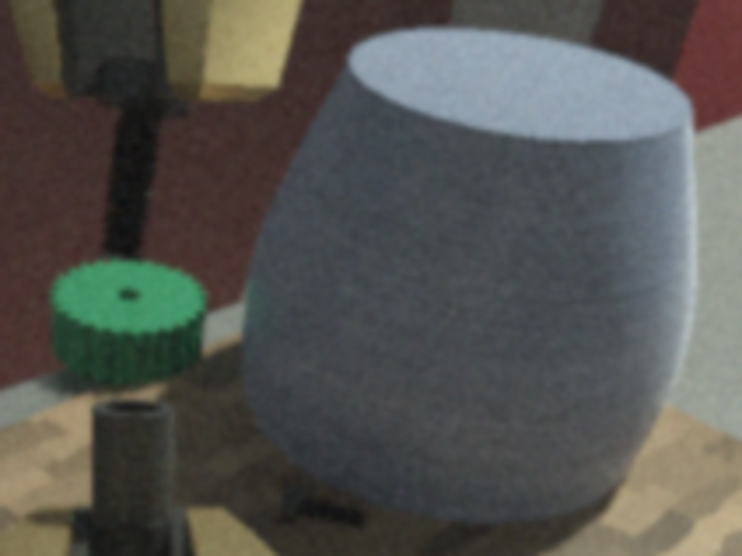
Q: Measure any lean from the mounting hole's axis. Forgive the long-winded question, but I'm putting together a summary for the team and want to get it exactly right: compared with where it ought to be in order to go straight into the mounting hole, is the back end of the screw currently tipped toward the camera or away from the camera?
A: Away
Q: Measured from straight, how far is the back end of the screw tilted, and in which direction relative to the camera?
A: 7°, away from the camera
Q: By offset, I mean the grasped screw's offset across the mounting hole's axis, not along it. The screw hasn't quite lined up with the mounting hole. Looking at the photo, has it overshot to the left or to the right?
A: It has overshot to the left.
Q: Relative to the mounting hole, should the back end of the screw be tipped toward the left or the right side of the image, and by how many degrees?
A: Toward the left side, 7 degrees
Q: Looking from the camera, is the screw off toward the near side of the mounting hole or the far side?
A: Far side
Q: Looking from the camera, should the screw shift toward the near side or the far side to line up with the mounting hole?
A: Near side
